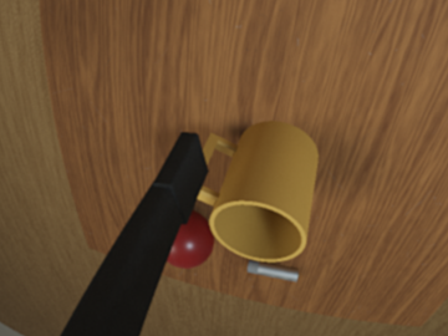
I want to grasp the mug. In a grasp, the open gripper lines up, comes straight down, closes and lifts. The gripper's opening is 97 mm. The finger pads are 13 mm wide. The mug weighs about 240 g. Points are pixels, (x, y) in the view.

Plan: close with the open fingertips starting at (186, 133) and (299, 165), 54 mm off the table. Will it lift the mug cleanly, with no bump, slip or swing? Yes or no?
No
